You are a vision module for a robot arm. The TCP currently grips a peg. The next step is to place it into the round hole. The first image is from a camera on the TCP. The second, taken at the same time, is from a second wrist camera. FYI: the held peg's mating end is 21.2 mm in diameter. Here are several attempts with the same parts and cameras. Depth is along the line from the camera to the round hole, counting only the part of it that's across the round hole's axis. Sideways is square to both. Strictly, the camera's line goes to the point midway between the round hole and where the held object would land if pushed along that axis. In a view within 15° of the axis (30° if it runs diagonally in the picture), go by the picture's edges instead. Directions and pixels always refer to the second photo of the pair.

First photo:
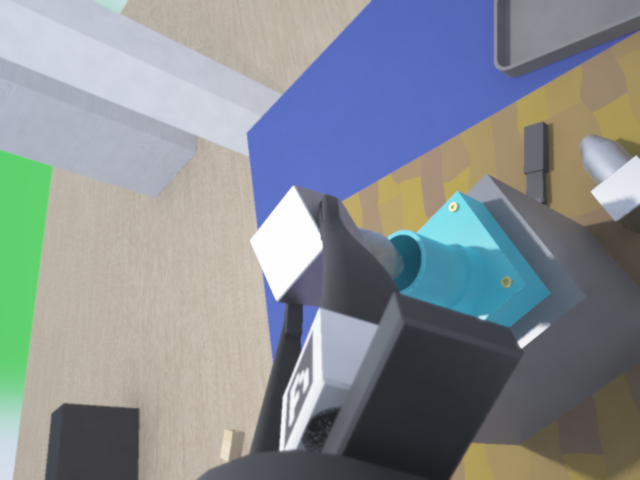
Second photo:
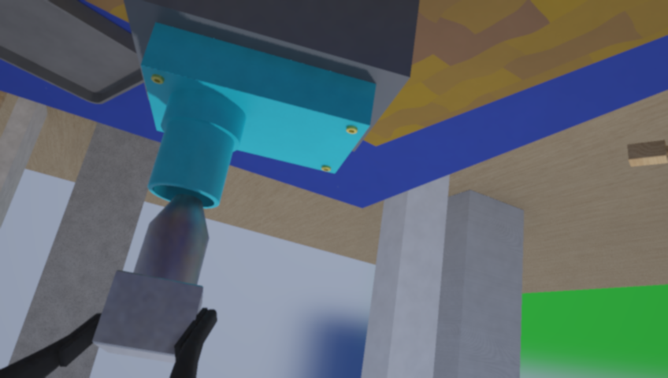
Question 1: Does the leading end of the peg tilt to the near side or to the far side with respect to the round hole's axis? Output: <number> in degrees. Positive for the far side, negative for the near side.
6
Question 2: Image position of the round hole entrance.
[183, 196]
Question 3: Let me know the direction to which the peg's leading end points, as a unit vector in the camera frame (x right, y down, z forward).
[0.13, -0.89, 0.44]

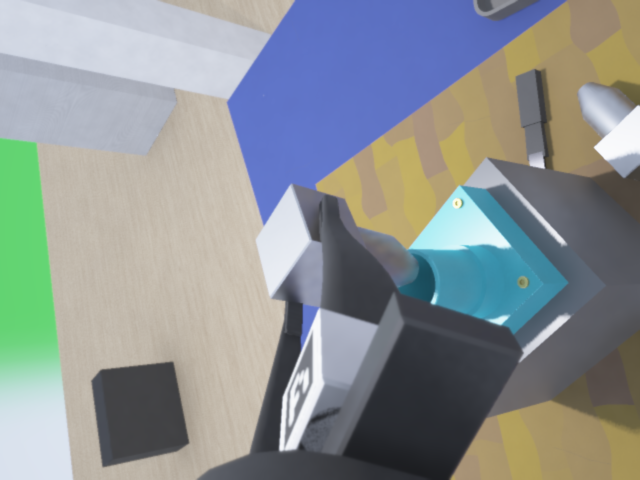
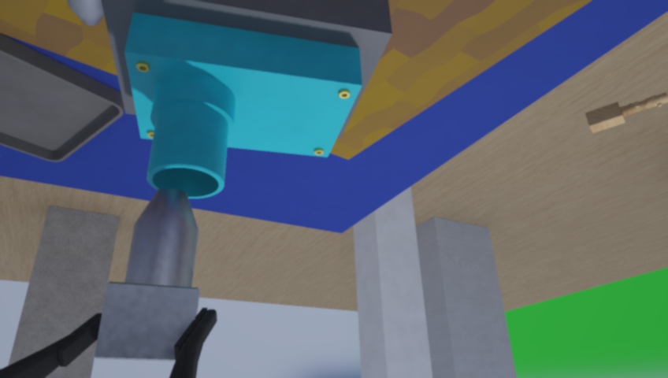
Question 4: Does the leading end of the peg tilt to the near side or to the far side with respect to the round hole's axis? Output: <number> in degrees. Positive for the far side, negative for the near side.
-12
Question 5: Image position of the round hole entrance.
[186, 183]
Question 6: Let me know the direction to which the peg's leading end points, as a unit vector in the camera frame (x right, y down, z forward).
[0.06, -0.96, 0.26]
